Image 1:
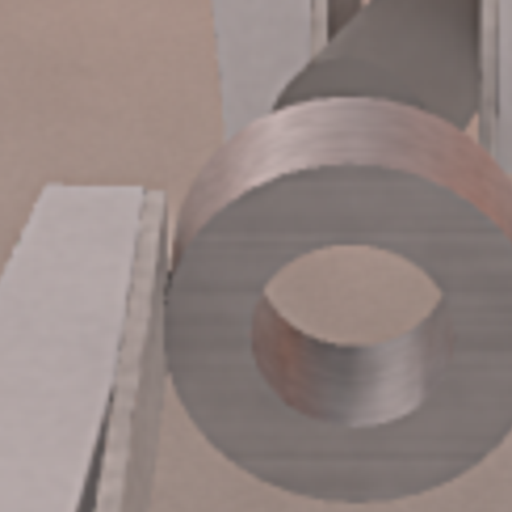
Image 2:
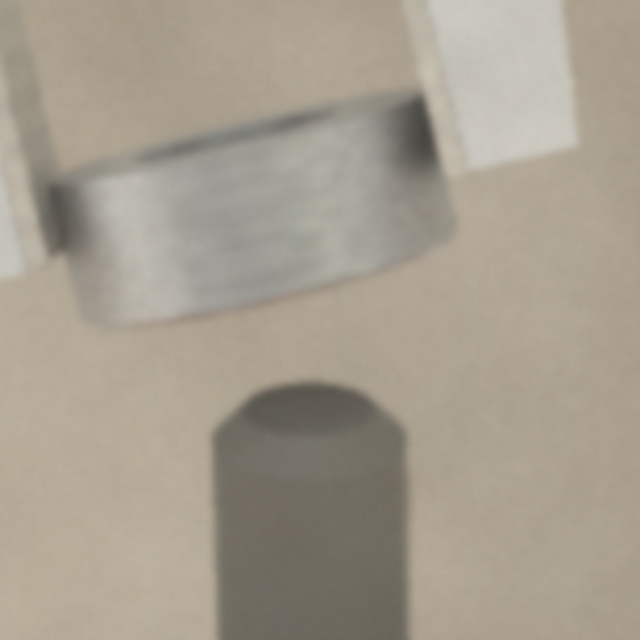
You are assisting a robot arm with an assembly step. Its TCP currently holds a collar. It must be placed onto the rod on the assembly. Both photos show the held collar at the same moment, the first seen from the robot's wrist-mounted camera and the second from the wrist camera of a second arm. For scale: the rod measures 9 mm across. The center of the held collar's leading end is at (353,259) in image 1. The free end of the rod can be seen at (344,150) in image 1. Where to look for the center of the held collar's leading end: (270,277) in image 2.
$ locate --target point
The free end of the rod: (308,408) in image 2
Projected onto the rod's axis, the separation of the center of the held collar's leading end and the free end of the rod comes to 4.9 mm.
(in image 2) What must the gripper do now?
Tilt the collar's rear end 12 deg to the right and 13 deg nearer to the camera, pivoting on its leading end. Shift the collar 2 mm to the right and 4 mm nearer to the camera. Then slide it straight on.
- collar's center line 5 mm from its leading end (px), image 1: (352,314)
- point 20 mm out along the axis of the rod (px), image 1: (244,273)
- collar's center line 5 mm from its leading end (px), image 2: (245,174)
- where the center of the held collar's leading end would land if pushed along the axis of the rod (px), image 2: (272,375)
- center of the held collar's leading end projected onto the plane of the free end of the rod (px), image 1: (374,229)
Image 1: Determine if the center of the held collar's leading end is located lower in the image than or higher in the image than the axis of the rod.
lower
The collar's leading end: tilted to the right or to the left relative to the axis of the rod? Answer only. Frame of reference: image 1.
left
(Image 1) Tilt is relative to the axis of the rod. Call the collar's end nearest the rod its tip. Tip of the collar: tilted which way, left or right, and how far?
12° to the left
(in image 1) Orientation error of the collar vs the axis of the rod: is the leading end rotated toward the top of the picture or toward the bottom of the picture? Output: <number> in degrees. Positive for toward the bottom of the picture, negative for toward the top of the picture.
-13
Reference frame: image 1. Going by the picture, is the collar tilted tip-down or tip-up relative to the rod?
tip-up
